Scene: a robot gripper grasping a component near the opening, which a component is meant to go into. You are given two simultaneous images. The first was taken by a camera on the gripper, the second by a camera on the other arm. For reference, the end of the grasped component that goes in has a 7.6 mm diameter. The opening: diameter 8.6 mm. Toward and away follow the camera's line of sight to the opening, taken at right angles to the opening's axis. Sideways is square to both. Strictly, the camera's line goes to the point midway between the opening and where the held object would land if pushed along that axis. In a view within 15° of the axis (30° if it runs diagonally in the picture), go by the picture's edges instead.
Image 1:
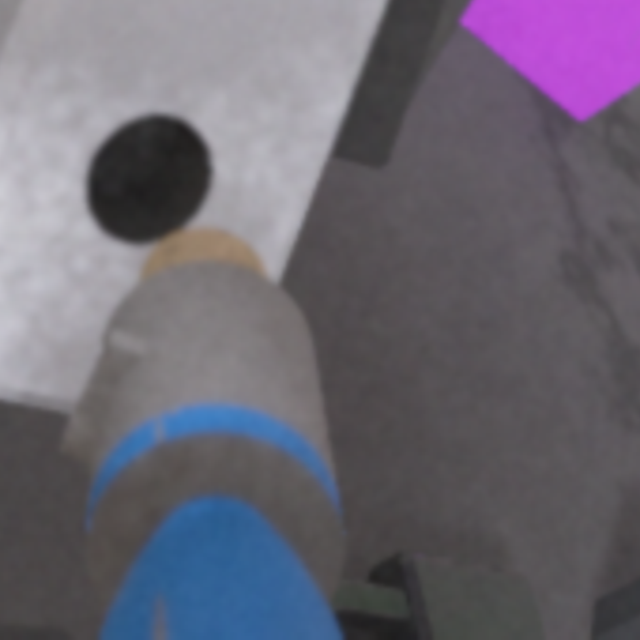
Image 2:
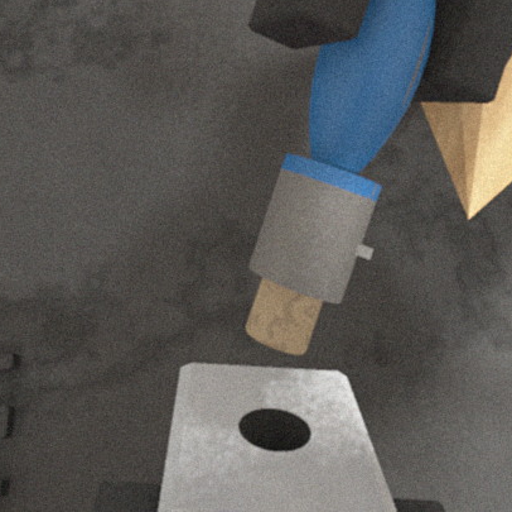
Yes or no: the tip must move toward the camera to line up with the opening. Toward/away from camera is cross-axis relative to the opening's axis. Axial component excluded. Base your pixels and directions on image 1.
yes
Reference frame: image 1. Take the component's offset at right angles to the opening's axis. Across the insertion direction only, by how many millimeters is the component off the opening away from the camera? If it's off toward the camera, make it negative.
+1.3 mm
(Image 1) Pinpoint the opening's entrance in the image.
(149, 179)
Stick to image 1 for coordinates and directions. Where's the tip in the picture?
(203, 284)
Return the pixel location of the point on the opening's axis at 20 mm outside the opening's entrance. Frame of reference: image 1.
(271, 348)
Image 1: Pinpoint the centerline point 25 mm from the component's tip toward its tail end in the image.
(217, 607)
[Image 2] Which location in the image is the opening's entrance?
(274, 428)
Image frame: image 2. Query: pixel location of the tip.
(274, 340)
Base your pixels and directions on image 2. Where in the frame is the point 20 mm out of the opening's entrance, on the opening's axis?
(285, 264)
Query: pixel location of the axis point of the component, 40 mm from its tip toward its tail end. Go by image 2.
(382, 26)
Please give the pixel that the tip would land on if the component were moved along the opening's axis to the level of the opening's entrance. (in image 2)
(269, 420)
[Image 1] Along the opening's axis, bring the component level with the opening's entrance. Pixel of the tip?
(147, 204)
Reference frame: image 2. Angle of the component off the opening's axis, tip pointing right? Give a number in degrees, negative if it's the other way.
-15
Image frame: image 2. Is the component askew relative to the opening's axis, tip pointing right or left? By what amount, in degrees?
left, 15 deg
